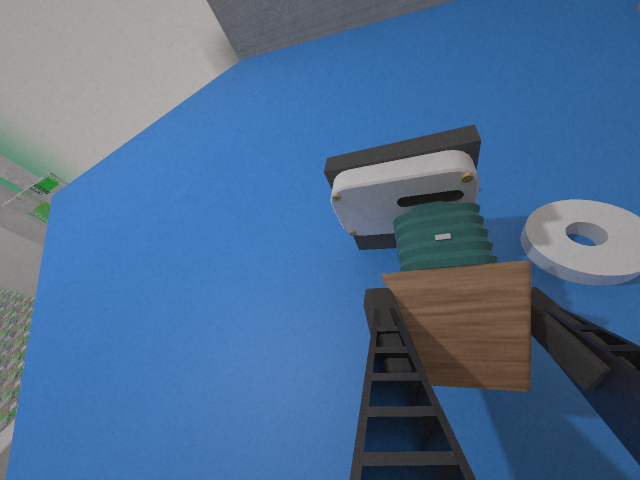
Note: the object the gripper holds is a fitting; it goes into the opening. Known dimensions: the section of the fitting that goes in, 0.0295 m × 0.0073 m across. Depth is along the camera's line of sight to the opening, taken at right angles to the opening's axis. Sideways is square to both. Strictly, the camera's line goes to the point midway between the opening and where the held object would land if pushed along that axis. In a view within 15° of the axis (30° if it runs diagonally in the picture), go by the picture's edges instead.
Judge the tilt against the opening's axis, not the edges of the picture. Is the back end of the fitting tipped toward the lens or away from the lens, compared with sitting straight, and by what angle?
Away from the lens, 15°
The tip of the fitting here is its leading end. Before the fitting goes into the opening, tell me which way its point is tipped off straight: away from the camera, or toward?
Toward
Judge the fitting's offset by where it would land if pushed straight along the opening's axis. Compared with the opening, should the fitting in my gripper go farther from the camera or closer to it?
It should go closer to the camera.
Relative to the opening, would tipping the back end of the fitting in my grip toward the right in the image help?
No
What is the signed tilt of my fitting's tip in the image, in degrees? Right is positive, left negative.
-4°
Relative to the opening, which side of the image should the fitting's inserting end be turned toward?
Right
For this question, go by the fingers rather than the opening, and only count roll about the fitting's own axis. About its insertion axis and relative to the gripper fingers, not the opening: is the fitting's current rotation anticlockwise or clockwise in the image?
anticlockwise
